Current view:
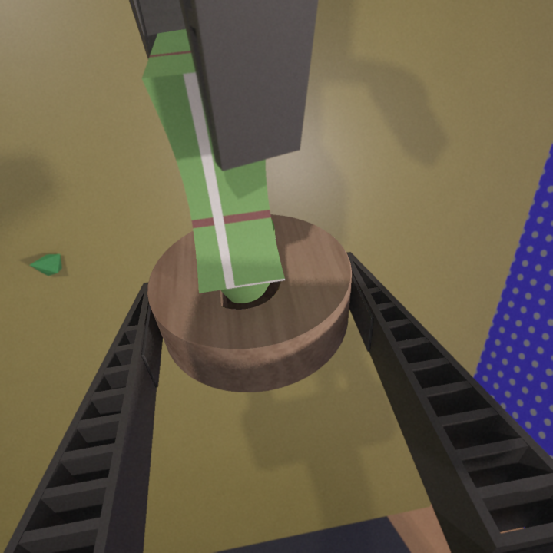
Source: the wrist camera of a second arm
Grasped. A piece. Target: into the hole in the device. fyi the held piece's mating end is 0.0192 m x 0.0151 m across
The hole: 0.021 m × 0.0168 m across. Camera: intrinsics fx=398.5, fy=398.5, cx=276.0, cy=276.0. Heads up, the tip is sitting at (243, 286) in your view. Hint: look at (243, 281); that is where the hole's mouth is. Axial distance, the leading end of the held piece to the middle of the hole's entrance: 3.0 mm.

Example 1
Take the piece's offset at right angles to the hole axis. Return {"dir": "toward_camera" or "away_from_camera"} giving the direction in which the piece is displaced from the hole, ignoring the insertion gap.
{"dir": "toward_camera"}

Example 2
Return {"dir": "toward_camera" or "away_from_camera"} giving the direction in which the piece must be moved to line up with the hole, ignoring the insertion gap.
{"dir": "away_from_camera"}

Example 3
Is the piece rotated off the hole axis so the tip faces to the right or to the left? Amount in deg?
0 degrees

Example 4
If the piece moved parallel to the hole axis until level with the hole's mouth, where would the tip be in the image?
(245, 294)
